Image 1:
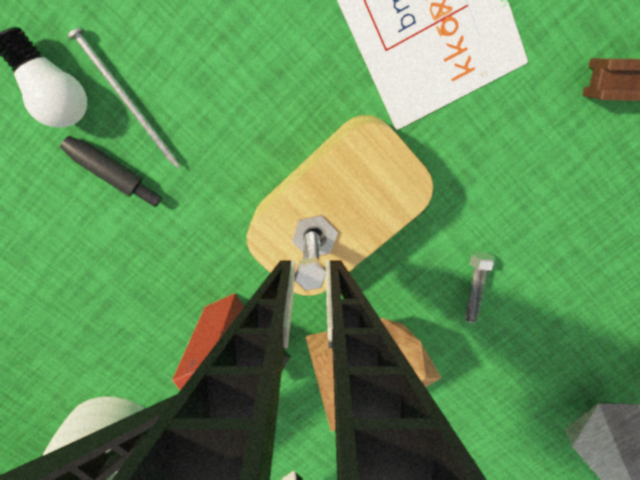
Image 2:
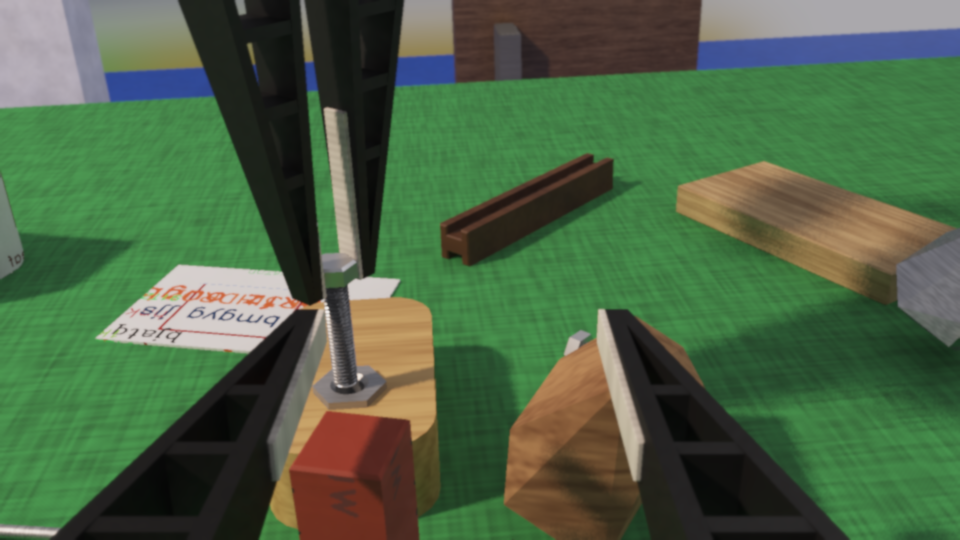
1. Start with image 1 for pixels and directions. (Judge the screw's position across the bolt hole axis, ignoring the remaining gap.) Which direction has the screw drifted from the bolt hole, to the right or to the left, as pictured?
It has drifted to the left.

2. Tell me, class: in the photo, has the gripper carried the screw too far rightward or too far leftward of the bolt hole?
It has carried it too far leftward.

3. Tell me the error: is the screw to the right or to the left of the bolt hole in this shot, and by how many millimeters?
To the left, 1.1 millimeters
